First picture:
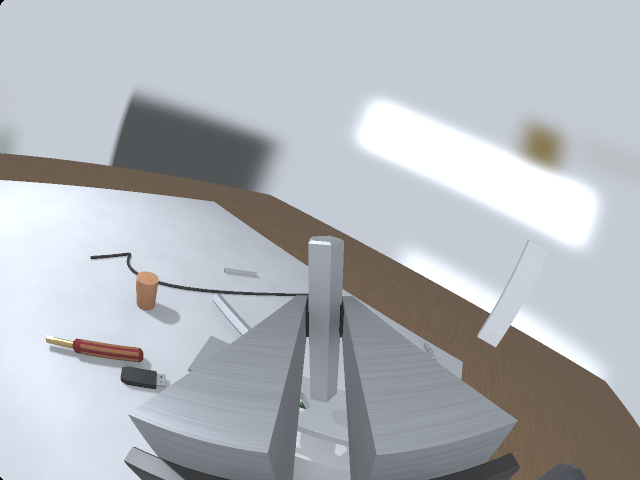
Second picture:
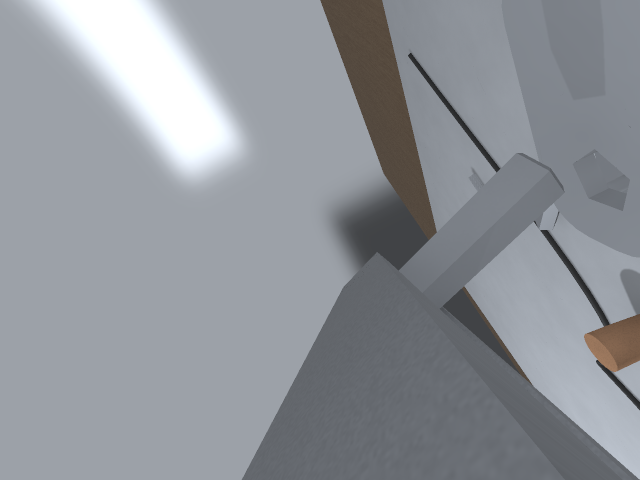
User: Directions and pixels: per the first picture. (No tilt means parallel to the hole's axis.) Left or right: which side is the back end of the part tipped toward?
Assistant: Left
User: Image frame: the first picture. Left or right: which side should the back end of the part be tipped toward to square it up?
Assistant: Right
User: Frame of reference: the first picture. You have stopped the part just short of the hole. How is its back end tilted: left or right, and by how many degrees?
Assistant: Left, 20°
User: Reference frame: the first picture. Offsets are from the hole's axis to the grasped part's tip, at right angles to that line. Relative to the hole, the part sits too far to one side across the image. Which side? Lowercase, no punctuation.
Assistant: right
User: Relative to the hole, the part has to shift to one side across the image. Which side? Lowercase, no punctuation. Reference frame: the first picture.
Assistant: left
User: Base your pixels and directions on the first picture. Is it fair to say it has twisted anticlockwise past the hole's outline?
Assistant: Yes
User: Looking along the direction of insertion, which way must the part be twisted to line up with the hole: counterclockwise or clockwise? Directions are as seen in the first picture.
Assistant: clockwise
